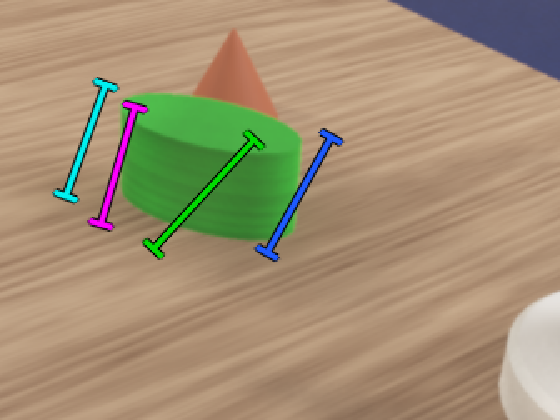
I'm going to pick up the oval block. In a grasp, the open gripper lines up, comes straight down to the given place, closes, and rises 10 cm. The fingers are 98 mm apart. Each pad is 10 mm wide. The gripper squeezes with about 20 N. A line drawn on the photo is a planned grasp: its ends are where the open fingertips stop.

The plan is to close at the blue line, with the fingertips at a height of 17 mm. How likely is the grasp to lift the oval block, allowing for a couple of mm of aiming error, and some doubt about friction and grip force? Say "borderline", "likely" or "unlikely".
unlikely
